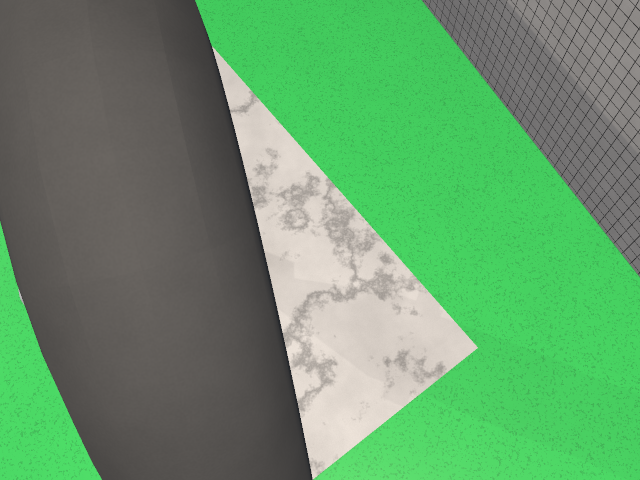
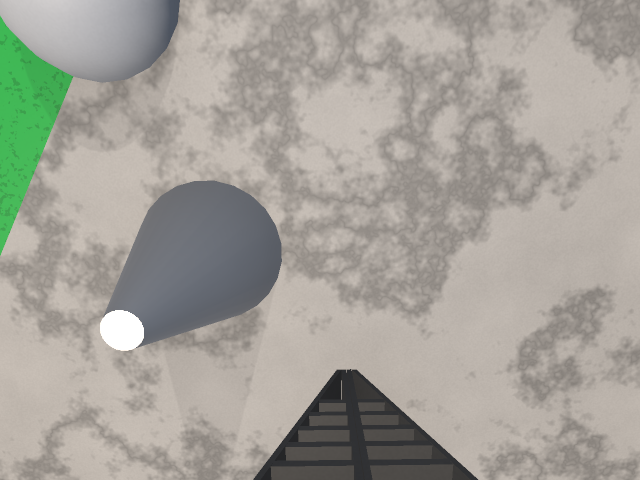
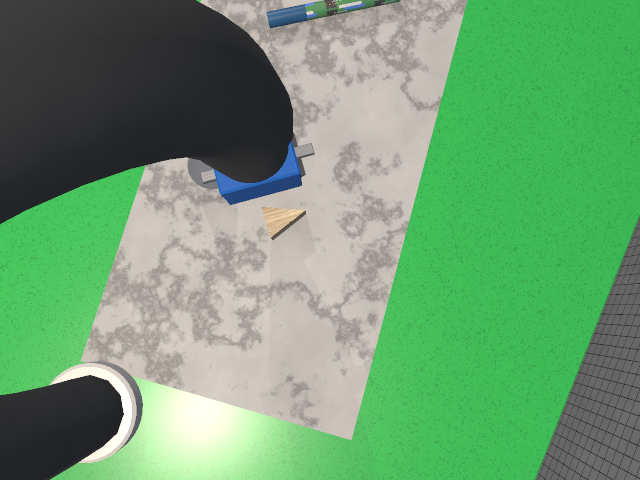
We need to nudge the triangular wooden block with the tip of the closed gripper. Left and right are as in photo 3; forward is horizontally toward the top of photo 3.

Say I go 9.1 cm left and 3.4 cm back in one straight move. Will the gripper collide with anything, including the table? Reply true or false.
false
